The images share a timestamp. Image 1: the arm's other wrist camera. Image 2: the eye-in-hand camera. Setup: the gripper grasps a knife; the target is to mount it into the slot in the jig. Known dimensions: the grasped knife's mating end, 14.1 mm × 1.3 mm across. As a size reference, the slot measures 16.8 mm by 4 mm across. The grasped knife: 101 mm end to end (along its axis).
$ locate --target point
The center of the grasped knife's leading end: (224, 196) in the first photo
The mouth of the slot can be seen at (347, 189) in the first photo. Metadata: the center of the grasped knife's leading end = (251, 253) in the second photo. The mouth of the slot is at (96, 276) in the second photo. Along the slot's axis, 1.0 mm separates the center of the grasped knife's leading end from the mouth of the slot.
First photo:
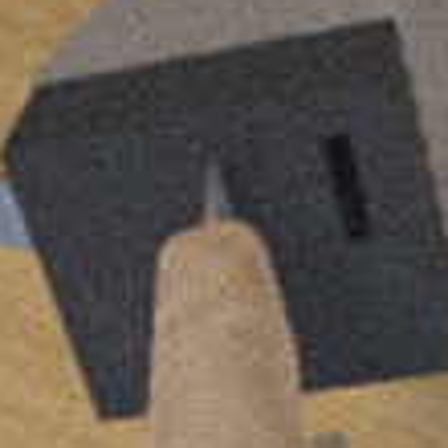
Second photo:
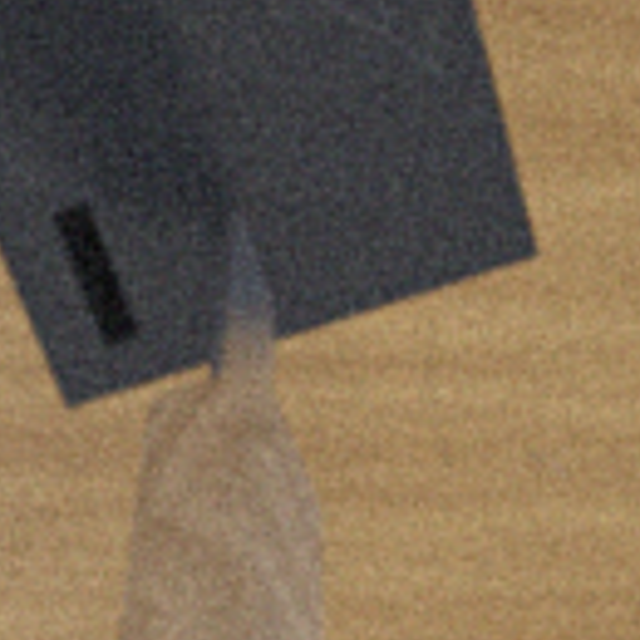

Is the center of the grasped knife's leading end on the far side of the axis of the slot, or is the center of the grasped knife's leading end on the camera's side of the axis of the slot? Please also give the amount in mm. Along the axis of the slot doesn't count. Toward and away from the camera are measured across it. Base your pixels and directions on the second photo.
0.5 mm to the camera's side
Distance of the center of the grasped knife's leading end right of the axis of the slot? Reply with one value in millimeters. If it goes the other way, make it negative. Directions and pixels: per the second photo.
16.6
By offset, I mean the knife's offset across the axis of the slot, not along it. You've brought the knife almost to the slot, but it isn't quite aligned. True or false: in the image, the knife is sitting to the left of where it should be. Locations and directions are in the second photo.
False
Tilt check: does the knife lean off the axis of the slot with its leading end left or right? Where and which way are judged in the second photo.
Right
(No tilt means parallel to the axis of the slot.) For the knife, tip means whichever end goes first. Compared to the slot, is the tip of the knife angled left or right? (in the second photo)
Right.
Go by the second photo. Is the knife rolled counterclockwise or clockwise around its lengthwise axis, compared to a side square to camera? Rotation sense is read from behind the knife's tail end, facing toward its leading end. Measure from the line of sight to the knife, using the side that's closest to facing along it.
Counterclockwise
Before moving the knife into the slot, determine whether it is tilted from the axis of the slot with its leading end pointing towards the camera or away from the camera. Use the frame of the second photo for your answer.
Towards
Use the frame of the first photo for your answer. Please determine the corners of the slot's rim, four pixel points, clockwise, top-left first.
(318, 137), (347, 132), (375, 240), (347, 244)
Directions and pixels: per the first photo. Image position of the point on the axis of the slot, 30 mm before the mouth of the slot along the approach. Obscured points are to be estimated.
(330, 314)
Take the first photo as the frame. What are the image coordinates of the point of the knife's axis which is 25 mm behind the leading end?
(227, 273)
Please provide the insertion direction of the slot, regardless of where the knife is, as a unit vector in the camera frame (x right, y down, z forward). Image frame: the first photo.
[0.11, -0.49, 0.86]
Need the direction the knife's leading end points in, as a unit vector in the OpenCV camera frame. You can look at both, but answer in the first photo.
[-0.04, -0.37, 0.93]
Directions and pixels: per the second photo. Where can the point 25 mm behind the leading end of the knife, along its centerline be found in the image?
(241, 401)
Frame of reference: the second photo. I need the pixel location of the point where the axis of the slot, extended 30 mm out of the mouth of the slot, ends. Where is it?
(107, 421)
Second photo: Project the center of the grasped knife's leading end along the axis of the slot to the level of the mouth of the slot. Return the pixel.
(250, 249)
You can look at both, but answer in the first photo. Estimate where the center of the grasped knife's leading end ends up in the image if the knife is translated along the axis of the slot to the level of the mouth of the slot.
(225, 193)
